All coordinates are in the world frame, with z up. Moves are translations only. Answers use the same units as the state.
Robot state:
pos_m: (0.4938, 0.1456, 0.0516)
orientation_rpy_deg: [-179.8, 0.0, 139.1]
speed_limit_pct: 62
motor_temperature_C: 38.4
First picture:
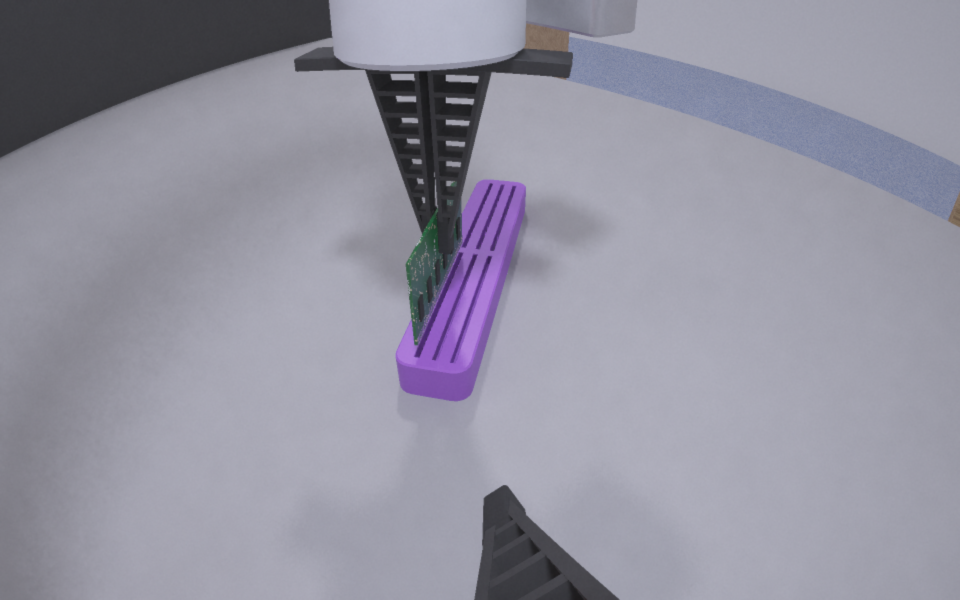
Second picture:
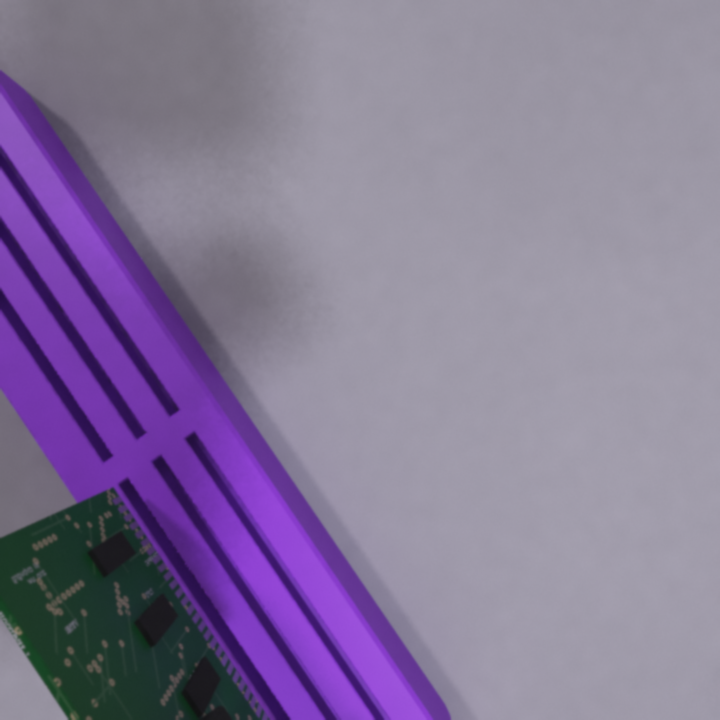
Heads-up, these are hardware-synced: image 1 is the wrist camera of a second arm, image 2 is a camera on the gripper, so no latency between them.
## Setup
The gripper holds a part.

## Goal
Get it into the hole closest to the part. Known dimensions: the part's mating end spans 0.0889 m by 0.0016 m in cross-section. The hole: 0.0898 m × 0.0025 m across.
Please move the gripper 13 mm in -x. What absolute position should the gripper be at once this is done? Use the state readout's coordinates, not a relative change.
(0.4808, 0.1456, 0.0516)
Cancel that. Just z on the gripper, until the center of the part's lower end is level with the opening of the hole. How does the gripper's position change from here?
(0.0000, 0.0000, -0.0069)
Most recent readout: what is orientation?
[-179.8, 0.0, 139.1]
